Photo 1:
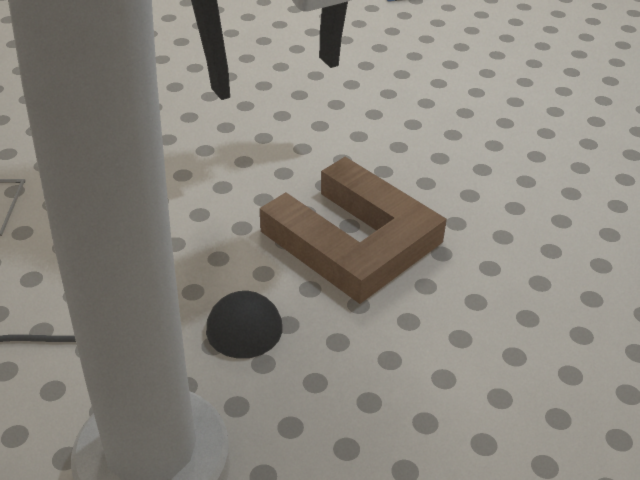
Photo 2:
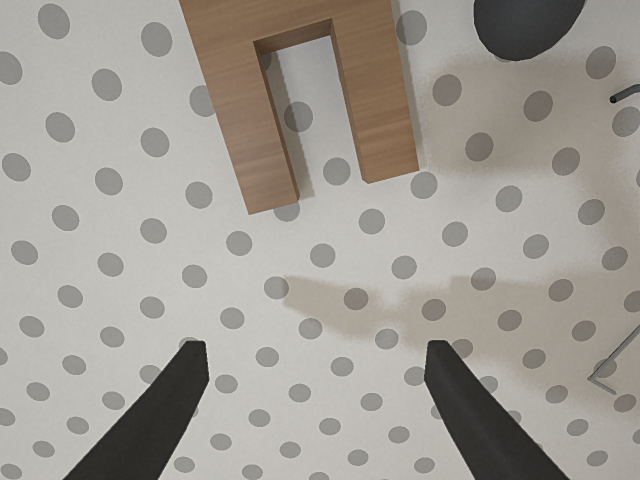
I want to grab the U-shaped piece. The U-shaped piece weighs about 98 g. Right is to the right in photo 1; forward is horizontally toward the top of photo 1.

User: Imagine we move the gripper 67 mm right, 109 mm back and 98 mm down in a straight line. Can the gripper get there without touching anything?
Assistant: No
